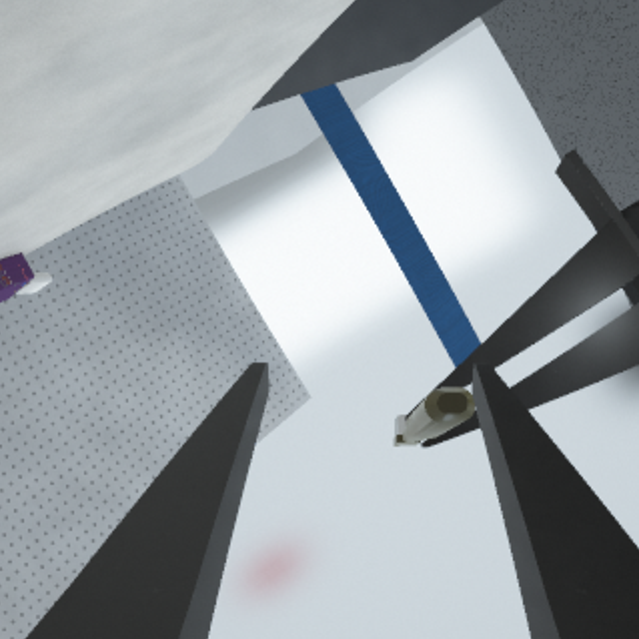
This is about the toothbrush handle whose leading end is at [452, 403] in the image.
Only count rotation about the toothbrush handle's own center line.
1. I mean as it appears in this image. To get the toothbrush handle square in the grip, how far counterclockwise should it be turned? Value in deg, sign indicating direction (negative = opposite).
+29

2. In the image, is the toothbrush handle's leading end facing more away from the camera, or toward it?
Toward
